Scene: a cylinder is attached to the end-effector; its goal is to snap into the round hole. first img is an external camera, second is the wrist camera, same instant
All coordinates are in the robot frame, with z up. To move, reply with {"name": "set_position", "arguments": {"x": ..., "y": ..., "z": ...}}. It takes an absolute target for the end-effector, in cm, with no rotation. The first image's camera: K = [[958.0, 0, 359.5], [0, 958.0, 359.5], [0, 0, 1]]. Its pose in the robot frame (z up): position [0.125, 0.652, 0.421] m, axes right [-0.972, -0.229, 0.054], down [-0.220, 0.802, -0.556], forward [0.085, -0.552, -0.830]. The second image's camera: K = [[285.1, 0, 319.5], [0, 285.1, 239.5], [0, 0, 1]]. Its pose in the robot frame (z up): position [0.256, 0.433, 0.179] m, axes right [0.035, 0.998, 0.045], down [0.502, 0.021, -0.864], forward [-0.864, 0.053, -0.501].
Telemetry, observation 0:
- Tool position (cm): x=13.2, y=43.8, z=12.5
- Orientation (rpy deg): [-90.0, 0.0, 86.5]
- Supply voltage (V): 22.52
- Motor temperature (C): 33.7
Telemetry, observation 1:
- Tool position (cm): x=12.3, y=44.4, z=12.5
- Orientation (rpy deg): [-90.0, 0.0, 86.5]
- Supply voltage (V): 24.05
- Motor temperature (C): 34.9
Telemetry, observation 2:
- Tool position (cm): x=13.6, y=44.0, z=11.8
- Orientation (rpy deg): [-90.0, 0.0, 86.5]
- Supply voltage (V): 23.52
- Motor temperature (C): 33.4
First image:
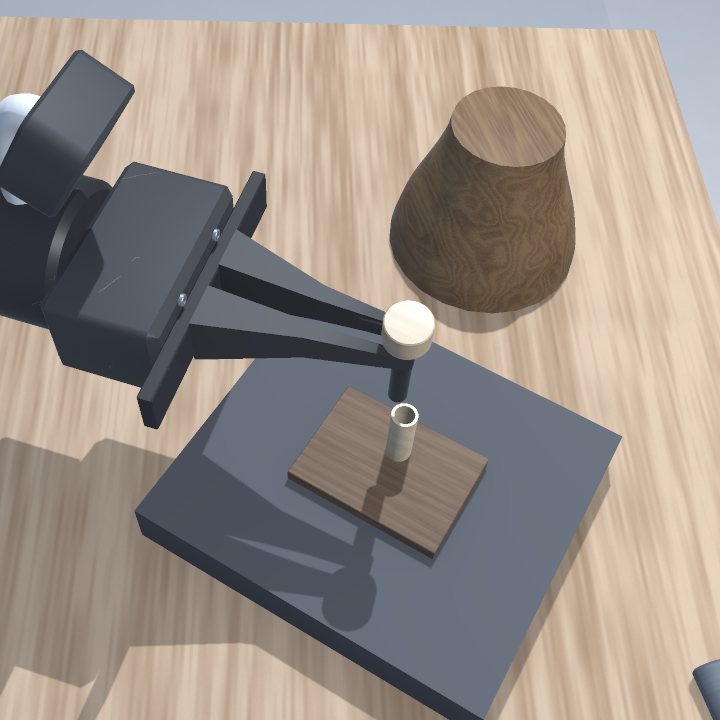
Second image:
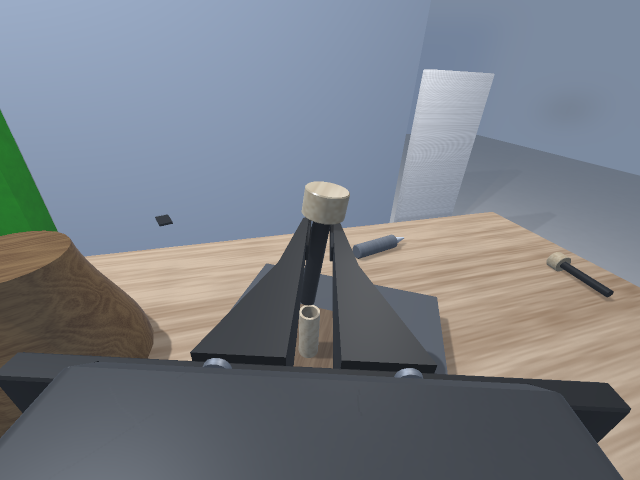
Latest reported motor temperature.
33.4 C
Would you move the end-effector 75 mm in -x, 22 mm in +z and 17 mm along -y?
{"name": "set_position", "arguments": {"x": 6.1, "y": 42.3, "z": 14.0}}
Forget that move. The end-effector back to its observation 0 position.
{"name": "set_position", "arguments": {"x": 13.2, "y": 43.8, "z": 12.5}}
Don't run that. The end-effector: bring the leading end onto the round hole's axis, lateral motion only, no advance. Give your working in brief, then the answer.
Now at x=13.6, y=44.0, z=11.8
Move by x=-0.5, y=0.2, z=0.0
x: 13.6 - 0.5 = 13.1
y: 44.0 + 0.2 = 44.2
z: 11.8 + 0.0 = 11.8
Final answer: {"name": "set_position", "arguments": {"x": 13.1, "y": 44.2, "z": 11.8}}
